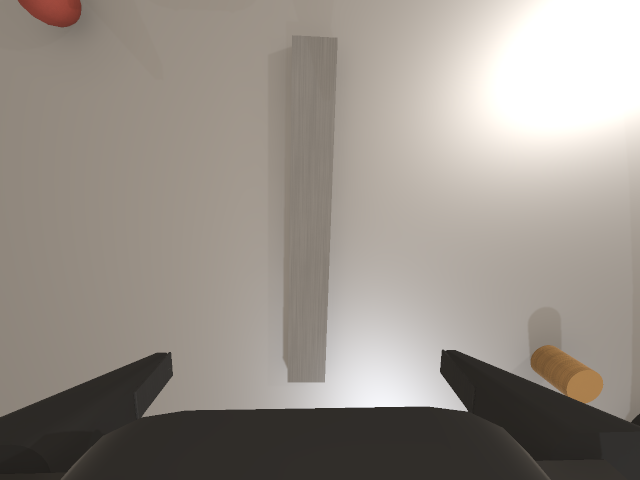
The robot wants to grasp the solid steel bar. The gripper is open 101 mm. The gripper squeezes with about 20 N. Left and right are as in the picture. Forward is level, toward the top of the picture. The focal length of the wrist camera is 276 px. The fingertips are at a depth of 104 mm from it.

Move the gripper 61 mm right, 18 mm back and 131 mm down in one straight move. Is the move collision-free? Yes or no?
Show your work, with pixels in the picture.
Path of the gripper's tip: [308, 362] to [379, 289]
Height above the table: 129 mm to -1 mm
After 129 mm, a finger hits the solid steel bar at [313, 299].
Answer: No

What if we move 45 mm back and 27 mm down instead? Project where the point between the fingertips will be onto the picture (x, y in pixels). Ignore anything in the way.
[309, 411]

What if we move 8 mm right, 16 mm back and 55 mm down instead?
[323, 331]

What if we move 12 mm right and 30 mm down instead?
[334, 324]

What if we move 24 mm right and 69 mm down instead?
[347, 295]
